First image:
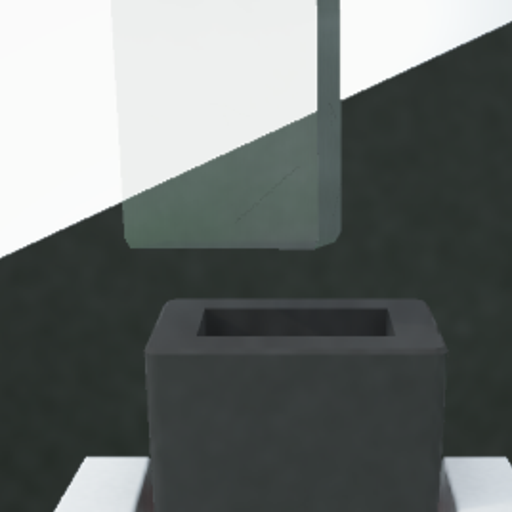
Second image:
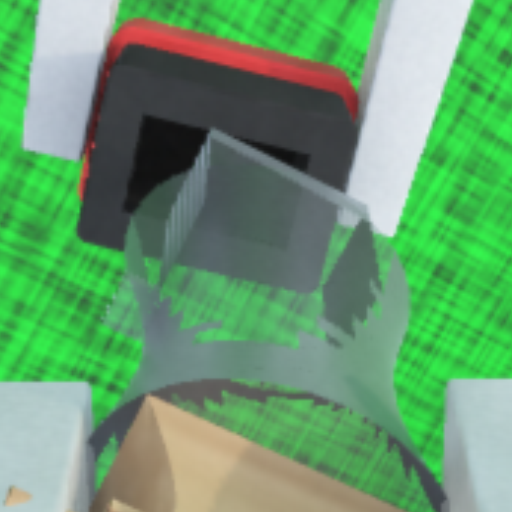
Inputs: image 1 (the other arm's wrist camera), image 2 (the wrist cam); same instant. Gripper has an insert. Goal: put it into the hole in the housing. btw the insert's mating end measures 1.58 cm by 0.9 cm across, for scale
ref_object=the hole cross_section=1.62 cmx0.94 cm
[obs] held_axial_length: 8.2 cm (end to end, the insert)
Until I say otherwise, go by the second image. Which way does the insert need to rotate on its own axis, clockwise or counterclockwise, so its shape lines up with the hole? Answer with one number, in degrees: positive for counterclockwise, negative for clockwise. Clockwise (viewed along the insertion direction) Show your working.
Across its tip, its midline runs from (194, 171) to (340, 242)
Matched to the hole, that would run from (188, 188) to (347, 226)
So it's rolled about 13° clockwise
Final answer: +13

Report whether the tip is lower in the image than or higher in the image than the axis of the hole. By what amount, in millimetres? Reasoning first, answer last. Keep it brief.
Tip at (268, 207), hole at (215, 183)
Gap along the axis ≈ 6.4 mm
Pushed straight in, it lands at (266, 194)
Its miss has a component of 11.8 px down in the image
Scale that way ≈ 10.52 px/mm
Offset = 11.8 / 10.52 = 1.1 mm
Final answer: lower, 1.1 mm

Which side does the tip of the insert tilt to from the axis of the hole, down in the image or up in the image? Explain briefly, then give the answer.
Tip at (268, 207)
50 mm back along its center line: (269, 438)
If it were straight, that would be at (282, 352)
The difference has a component of 87.4 px down in the image
At about 14.62 px/mm, that's 87.4 / 14.62 = 6.0 mm
Its rear end leans asin(6.0 / 50) = 7° that way, so its tip points up in the image
Final answer: up

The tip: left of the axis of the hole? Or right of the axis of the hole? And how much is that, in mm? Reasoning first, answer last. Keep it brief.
Tip at (268, 207), hole at (215, 183)
Gap along the axis ≈ 6.4 mm
Pushed straight in, it lands at (266, 194)
Its miss has a component of 51.0 px right
Scale that way ≈ 10.53 px/mm
Offset = 51.0 / 10.53 = 4.8 mm
Final answer: right, 4.8 mm
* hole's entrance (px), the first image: (296, 321)
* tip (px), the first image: (235, 244)
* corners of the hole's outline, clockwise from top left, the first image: (204, 308), (387, 308), (395, 336), (196, 336)
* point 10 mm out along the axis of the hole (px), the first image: (296, 199)
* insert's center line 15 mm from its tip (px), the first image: (229, 46)
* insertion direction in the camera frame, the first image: [0.00, 0.90, 0.43]
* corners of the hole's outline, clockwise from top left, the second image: (142, 113), (310, 154), (286, 250), (121, 211)
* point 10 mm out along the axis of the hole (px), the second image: (214, 202)
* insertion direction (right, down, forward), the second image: [-0.03, -0.34, 0.94]
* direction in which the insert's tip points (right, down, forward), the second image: [-0.01, -0.45, 0.89]
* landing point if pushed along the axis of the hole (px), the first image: (237, 322)

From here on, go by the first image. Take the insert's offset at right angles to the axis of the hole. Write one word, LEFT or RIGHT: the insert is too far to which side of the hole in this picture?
LEFT

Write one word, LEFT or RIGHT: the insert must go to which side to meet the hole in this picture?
RIGHT
